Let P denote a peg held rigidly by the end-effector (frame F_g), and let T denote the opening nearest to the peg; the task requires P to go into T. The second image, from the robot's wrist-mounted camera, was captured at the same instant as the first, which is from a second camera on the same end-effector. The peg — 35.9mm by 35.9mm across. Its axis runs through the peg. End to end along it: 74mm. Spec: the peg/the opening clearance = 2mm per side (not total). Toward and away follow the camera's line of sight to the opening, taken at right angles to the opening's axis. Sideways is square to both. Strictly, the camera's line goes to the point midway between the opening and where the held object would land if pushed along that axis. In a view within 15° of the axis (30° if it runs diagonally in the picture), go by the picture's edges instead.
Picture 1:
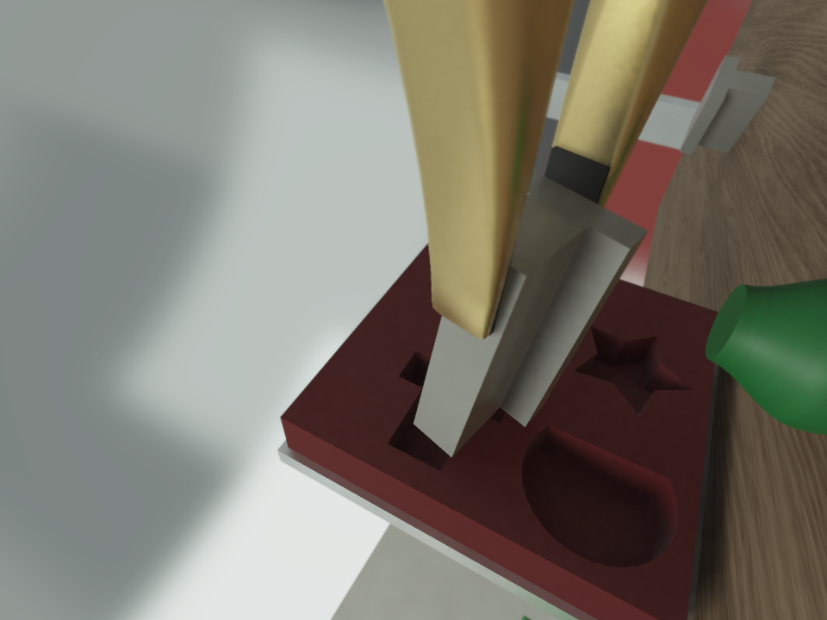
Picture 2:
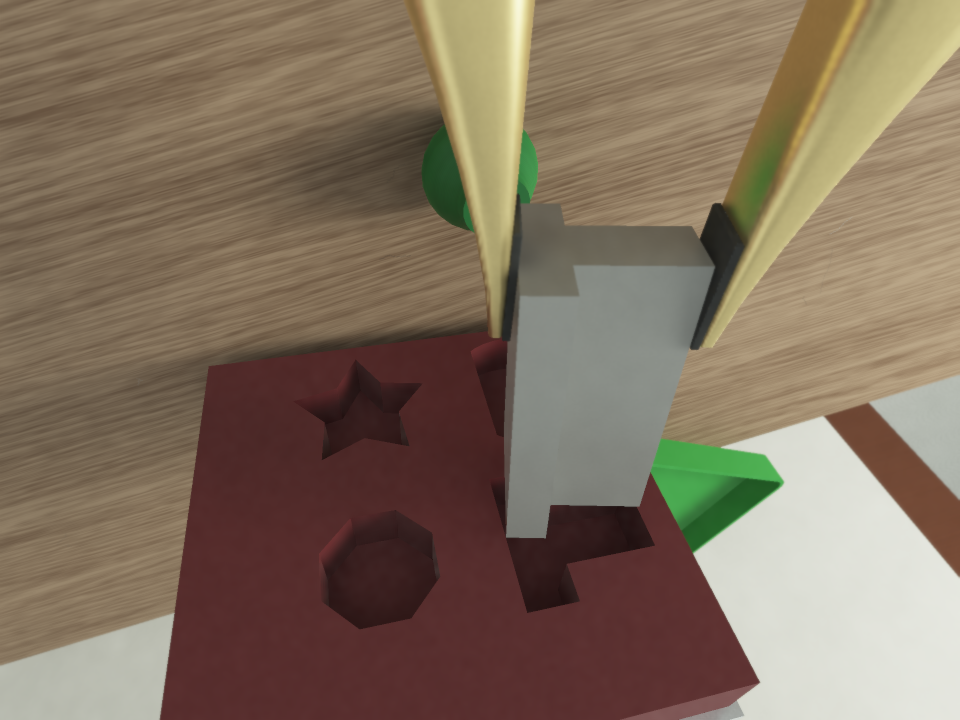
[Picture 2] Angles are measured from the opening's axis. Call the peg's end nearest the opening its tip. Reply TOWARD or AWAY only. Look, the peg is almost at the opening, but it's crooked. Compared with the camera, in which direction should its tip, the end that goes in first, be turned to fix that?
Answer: AWAY
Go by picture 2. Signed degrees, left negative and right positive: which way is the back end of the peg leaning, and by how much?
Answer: -4°
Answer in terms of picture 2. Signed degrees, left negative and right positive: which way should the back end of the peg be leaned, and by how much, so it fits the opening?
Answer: +4°
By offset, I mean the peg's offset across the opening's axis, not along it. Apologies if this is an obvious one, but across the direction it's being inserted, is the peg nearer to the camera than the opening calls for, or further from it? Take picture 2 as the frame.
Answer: further
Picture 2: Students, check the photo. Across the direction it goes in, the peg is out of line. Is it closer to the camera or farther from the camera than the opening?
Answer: Farther
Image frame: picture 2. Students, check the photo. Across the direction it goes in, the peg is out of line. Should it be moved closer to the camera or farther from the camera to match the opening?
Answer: Closer
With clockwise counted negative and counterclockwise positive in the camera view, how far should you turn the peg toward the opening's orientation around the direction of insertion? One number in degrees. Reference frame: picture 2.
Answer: +14°
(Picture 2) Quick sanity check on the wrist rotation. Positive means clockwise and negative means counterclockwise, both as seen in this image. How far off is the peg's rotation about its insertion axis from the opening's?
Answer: 14°
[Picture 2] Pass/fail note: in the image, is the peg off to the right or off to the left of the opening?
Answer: Off to the left
